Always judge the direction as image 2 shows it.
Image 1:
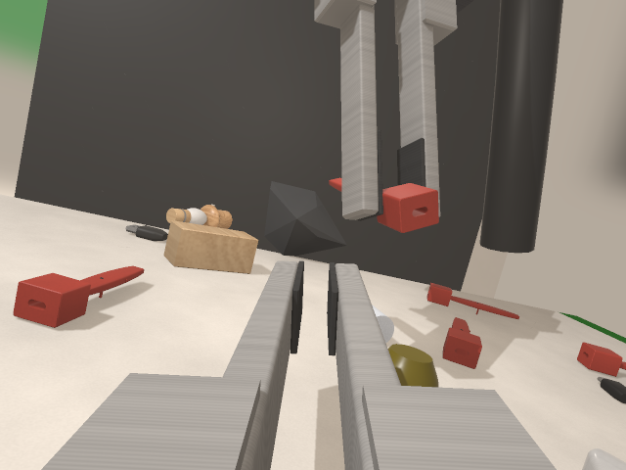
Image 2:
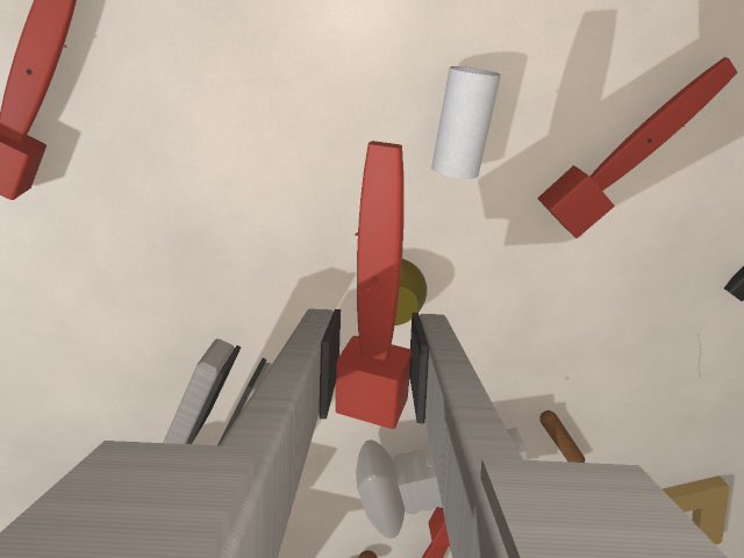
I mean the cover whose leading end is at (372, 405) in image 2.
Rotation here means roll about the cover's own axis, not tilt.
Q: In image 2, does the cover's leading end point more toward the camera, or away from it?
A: away
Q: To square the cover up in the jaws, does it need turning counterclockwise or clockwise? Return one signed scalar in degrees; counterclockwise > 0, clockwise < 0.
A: 18
